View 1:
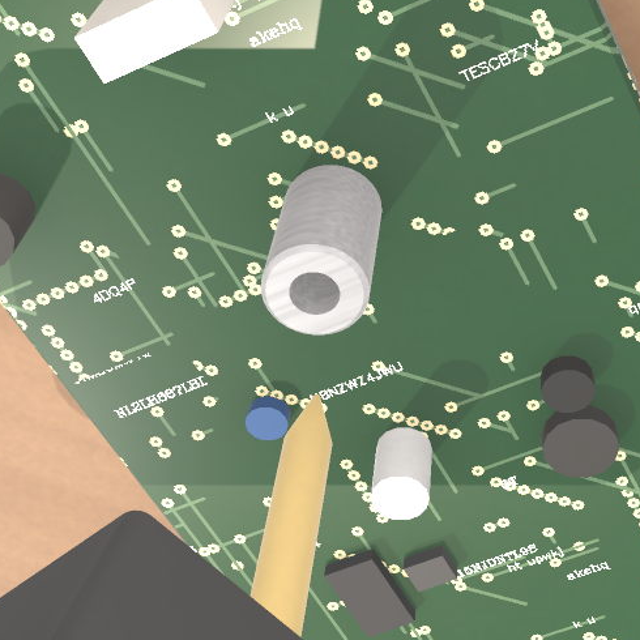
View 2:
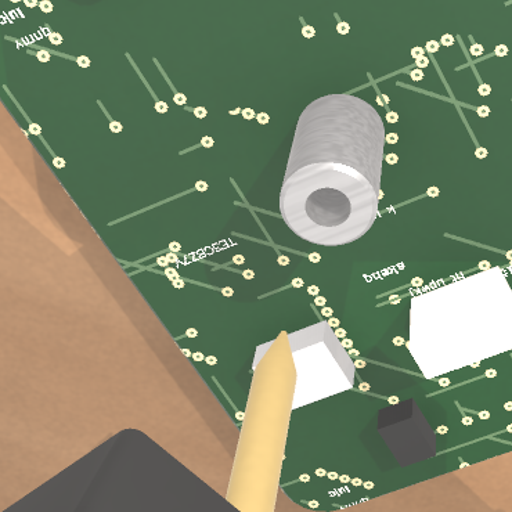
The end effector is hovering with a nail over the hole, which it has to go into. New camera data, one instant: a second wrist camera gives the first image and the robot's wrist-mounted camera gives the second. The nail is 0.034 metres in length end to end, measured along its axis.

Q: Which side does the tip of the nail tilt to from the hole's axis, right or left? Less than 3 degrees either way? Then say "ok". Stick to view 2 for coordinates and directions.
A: ok
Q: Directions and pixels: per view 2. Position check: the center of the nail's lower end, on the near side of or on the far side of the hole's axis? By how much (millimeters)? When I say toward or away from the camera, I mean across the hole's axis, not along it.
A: Far side, 2.0 mm
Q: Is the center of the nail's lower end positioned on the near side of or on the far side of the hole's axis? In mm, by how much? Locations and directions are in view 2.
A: Far side, 2.0 mm
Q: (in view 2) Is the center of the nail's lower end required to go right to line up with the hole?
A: Yes
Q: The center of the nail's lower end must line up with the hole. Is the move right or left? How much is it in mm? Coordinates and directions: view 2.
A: Right, 1.6 mm
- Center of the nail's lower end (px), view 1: (316, 397)
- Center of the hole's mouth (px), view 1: (314, 293)
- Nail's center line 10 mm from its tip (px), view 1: (295, 511)
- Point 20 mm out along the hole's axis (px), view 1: (273, 484)
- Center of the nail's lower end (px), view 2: (283, 333)
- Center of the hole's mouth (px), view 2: (328, 207)
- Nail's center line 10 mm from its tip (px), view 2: (263, 435)
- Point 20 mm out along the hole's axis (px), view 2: (299, 373)
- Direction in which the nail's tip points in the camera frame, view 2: [0.00, -0.45, 0.89]
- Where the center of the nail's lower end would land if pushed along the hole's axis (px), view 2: (305, 223)
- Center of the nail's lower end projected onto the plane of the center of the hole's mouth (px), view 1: (339, 275)
